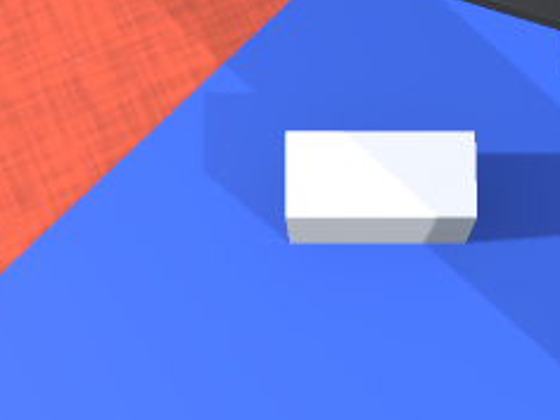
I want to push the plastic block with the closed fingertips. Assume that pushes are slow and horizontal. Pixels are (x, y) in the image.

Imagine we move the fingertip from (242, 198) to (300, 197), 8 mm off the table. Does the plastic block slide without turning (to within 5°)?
Yes
